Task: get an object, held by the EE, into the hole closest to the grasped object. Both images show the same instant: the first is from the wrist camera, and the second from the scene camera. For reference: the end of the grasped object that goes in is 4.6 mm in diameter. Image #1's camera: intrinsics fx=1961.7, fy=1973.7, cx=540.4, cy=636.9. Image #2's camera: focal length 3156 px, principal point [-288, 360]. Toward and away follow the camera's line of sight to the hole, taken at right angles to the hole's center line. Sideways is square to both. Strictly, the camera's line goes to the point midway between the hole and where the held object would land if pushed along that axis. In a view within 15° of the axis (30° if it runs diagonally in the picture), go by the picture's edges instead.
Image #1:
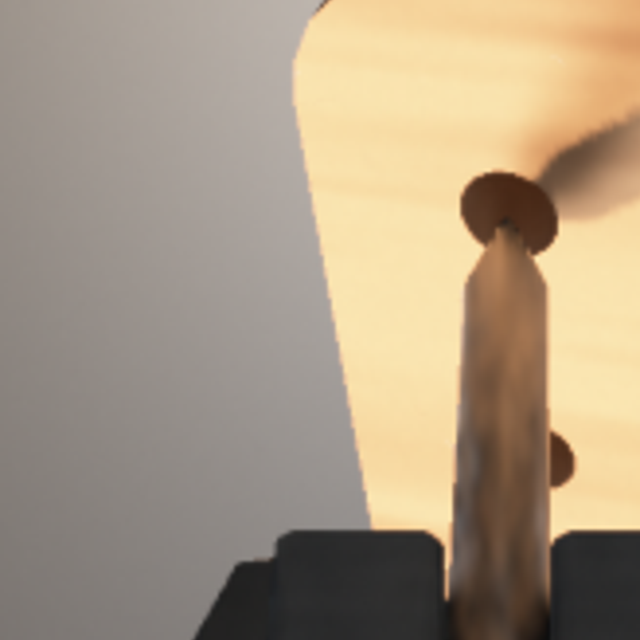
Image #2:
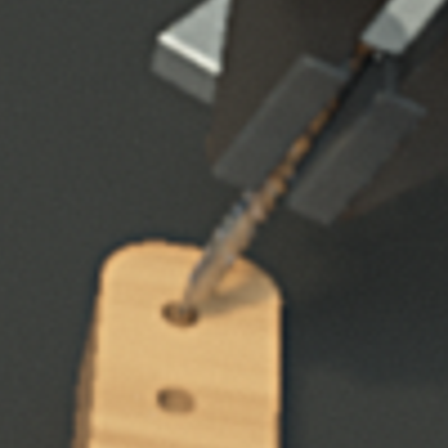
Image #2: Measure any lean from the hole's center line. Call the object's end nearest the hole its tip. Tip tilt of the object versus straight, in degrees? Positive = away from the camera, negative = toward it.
-6°
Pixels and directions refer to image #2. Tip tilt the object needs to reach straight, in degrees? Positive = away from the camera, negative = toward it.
+6°
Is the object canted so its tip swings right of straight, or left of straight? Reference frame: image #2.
Left
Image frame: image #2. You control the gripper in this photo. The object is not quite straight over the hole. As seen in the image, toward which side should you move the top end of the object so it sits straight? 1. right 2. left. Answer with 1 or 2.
2
